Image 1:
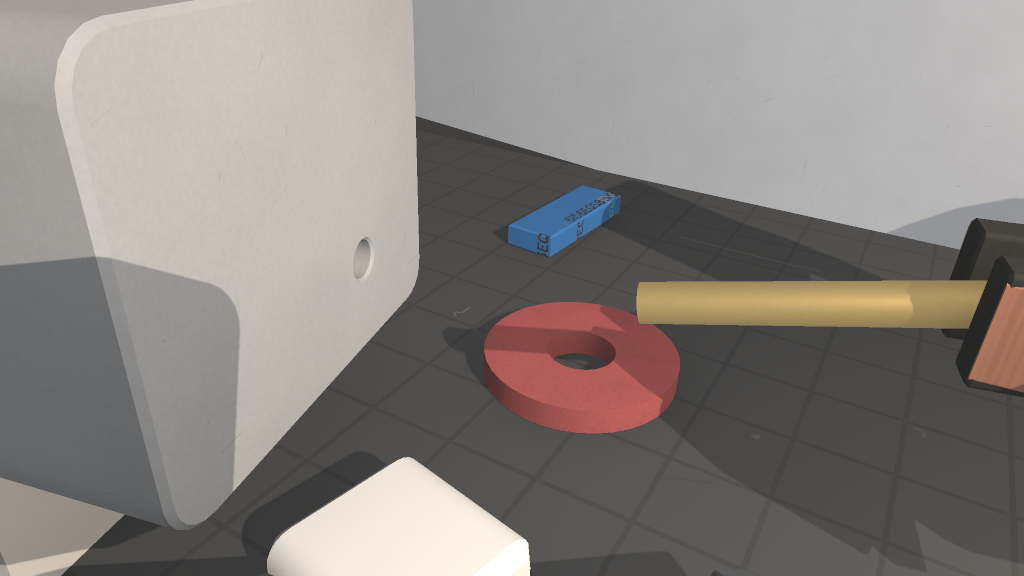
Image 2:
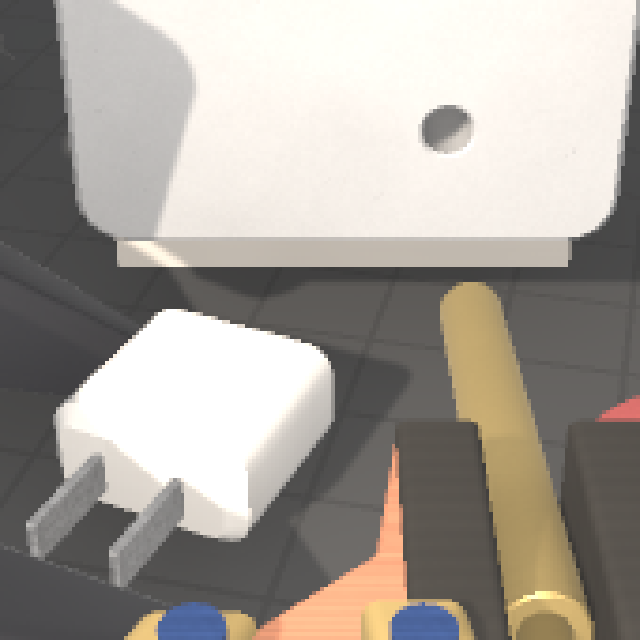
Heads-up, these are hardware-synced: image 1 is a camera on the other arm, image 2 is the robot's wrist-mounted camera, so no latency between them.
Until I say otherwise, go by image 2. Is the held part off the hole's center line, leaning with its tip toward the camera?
No
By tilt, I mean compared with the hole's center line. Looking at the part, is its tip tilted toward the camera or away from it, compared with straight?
away
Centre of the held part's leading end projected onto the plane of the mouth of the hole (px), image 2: [439, 120]
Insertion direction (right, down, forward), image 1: [-0.96, -0.17, 0.24]
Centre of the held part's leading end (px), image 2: [470, 311]
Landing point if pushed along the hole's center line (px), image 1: [360, 253]
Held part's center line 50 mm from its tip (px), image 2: [519, 526]
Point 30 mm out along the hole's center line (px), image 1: [514, 286]
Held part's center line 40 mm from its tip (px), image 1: [905, 304]
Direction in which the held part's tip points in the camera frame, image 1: [-0.94, 0.00, 0.34]
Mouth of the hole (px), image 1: [364, 259]
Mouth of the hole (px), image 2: [448, 132]
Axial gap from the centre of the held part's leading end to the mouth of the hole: 52.6 mm
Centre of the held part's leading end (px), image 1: [640, 302]
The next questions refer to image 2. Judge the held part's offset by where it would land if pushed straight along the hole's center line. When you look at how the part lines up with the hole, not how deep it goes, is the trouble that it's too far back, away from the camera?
No
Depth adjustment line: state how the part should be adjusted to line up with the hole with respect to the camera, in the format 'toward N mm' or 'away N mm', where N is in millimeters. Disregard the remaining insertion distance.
away 2.1 mm
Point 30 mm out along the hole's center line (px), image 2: [464, 230]
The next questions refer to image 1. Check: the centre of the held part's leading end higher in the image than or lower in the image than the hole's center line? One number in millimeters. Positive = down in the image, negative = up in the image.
-1.0
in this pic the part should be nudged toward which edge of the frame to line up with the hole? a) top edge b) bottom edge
b
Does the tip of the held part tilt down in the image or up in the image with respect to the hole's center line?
Down
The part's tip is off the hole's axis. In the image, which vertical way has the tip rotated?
Down
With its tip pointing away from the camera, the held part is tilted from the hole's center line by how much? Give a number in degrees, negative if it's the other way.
6
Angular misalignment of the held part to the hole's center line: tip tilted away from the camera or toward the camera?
Away
